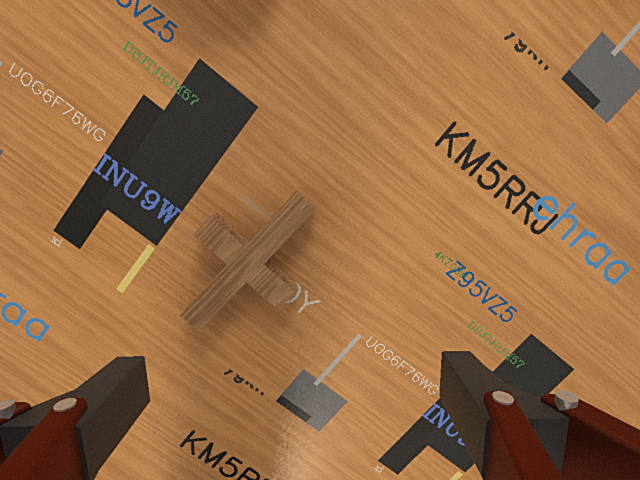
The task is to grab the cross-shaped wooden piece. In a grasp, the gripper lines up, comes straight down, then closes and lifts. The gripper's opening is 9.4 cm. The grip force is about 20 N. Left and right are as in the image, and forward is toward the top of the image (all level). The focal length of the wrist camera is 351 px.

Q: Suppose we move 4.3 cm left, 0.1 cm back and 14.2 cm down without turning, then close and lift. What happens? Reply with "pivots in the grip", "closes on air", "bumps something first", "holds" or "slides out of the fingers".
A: holds
